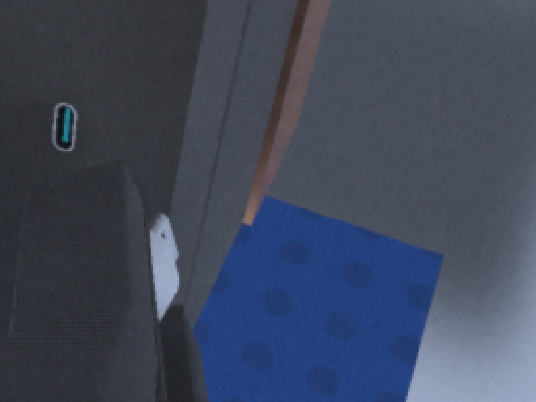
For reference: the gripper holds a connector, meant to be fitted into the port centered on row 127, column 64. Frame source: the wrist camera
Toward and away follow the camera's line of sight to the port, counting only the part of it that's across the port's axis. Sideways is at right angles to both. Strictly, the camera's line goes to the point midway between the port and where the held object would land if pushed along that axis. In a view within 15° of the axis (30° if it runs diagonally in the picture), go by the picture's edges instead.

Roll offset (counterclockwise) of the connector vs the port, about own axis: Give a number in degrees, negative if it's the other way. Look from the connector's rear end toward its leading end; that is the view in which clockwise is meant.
25

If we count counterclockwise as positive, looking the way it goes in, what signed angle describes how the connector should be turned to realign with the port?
-25°

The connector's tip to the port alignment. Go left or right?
Left

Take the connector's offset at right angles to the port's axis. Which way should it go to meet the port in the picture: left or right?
Left

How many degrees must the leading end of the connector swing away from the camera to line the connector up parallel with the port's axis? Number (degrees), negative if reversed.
-7

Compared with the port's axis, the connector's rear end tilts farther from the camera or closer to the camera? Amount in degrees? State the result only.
7° closer

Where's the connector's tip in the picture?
(165, 236)

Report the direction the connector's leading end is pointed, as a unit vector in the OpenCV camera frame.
[0.40, -0.45, 0.80]

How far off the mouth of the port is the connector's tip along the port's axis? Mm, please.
9.5 mm

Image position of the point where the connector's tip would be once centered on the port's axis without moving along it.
(38, 162)

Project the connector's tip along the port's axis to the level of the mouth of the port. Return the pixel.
(186, 197)
